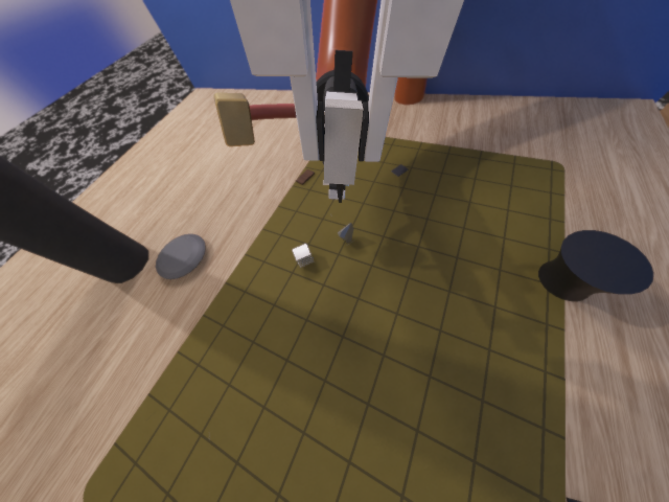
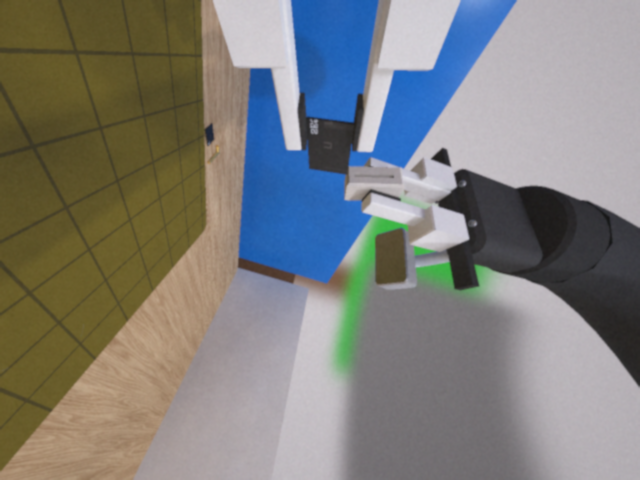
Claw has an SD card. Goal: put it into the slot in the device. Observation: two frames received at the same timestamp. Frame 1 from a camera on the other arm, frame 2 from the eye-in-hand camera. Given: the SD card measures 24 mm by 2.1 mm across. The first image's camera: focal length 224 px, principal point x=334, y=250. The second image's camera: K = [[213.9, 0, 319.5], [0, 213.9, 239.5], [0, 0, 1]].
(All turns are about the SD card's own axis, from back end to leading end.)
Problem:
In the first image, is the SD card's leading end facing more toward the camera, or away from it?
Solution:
Toward

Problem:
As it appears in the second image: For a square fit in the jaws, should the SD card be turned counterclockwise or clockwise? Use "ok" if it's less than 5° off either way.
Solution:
Counterclockwise

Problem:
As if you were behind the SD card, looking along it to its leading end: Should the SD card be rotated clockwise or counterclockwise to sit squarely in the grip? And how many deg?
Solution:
Counterclockwise, 10°

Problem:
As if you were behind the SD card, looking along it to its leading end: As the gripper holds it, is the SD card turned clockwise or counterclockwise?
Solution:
Clockwise
